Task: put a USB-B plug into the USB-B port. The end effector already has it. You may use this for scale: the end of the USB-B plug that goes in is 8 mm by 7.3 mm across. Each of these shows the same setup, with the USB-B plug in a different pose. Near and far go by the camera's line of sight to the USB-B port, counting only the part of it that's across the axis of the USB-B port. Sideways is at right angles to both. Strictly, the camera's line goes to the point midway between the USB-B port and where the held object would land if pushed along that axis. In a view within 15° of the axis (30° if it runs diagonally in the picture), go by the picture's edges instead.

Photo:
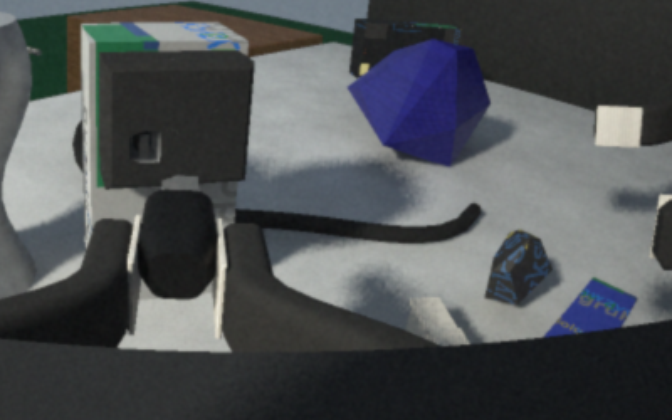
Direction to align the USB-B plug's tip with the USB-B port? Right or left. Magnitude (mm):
2.3 mm left
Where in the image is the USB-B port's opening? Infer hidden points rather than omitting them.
[145, 147]

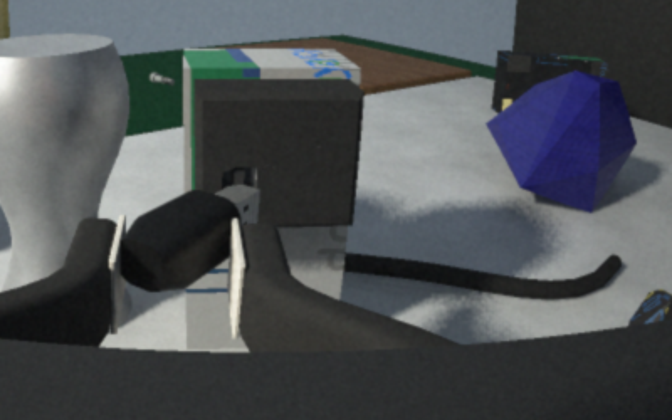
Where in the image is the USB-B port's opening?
[239, 184]

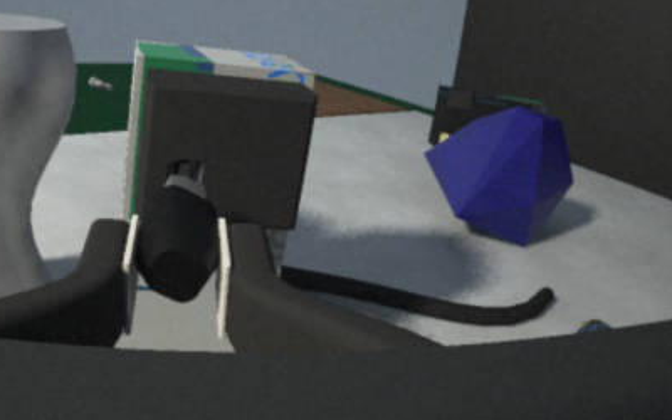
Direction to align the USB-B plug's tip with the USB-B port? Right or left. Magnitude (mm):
1.5 mm right
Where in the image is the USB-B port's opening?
[183, 177]
